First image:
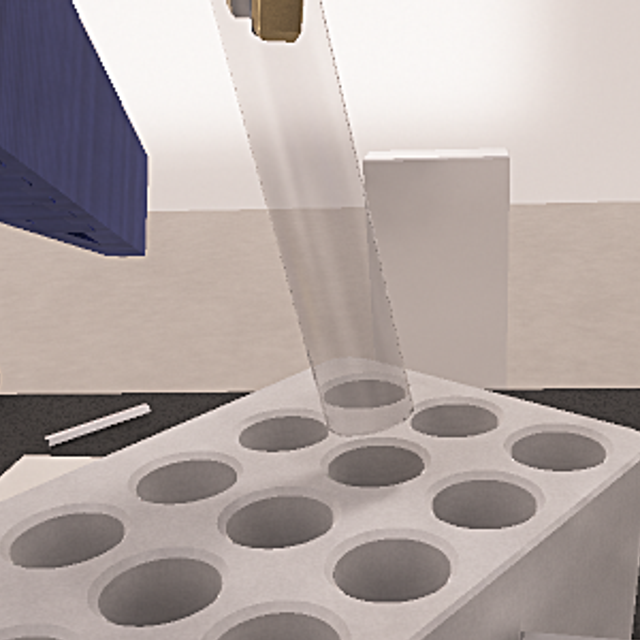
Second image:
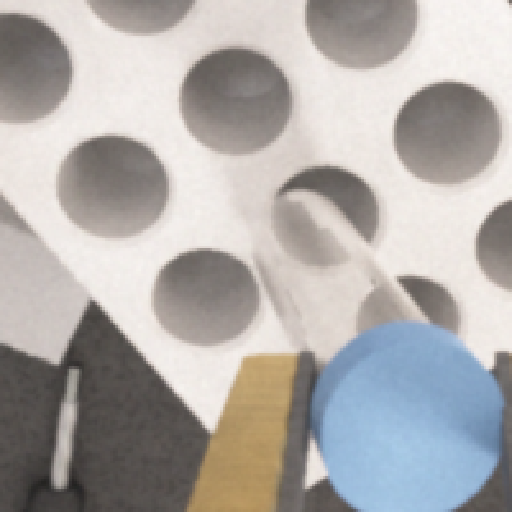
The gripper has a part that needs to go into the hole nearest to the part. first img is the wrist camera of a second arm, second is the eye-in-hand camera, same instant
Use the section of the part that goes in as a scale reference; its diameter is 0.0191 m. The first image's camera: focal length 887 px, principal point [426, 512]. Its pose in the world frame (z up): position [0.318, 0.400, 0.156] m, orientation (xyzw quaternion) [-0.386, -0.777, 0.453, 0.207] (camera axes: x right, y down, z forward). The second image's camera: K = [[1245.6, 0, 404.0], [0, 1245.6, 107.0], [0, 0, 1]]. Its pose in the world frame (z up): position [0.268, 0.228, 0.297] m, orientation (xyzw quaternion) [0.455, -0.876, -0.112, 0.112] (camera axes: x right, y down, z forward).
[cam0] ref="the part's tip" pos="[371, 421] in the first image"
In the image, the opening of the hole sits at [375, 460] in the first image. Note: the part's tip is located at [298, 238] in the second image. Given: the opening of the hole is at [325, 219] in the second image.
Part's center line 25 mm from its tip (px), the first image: [343, 306]
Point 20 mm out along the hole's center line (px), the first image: [370, 377]
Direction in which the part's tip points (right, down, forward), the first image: [0.21, 0.89, 0.41]
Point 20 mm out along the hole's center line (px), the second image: [329, 261]
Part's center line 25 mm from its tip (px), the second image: [320, 275]
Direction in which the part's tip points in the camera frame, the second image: [-0.23, -0.15, 0.96]
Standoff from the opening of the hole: 12.5 mm
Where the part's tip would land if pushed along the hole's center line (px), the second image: [297, 213]
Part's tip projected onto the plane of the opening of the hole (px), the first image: [375, 472]
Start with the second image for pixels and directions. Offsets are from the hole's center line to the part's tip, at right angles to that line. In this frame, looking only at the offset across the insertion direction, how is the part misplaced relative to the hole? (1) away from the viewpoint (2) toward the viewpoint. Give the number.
2
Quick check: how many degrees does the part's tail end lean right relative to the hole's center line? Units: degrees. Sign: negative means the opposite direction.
8
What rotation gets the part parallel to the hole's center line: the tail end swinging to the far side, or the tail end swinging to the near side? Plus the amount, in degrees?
8 deg to the far side
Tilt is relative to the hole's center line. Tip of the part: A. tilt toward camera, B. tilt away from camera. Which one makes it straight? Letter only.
A
